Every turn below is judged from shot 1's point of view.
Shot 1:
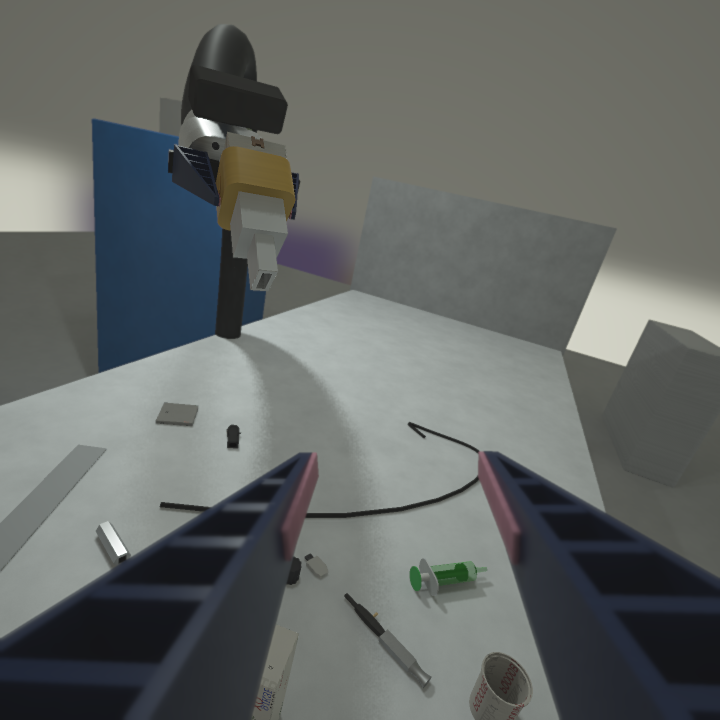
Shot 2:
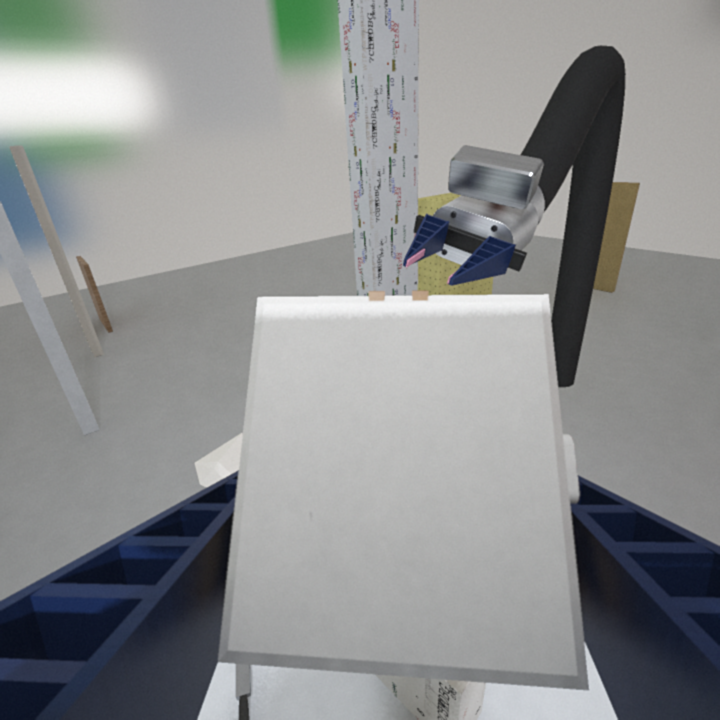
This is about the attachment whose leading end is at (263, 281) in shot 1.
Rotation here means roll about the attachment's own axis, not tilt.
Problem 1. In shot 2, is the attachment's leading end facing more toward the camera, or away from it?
away
